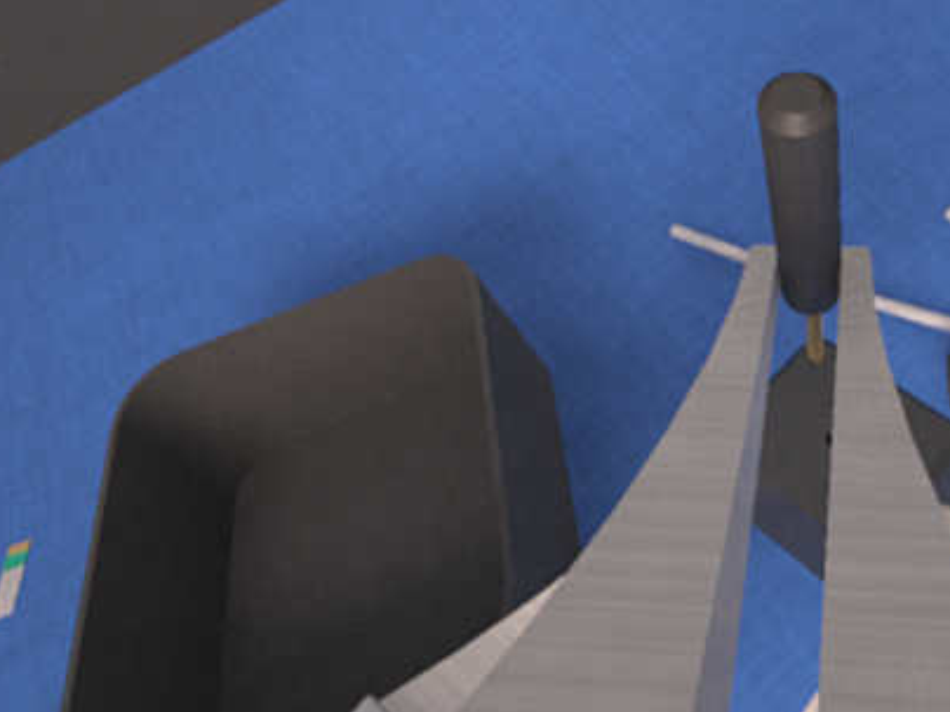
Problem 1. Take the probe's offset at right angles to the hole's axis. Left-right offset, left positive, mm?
2.3 mm
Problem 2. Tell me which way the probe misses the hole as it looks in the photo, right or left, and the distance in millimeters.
Left, 2.3 millimeters
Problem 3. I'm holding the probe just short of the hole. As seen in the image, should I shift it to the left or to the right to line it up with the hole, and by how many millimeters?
To the right, 2.3 mm
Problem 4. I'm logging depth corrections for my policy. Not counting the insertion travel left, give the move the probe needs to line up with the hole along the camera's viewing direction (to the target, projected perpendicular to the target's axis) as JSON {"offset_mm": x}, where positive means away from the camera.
{"offset_mm": -0.8}
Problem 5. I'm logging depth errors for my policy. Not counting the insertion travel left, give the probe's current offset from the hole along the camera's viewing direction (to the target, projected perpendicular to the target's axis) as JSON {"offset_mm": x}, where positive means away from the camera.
{"offset_mm": 0.8}
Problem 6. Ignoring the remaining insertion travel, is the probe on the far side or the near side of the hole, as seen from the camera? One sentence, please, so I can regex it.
It is on the far side.
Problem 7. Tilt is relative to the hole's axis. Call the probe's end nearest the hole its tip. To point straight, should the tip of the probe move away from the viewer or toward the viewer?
toward
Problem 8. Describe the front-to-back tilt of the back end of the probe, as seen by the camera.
Leaning toward the camera
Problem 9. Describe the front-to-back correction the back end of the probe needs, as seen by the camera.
Leaning away from the camera
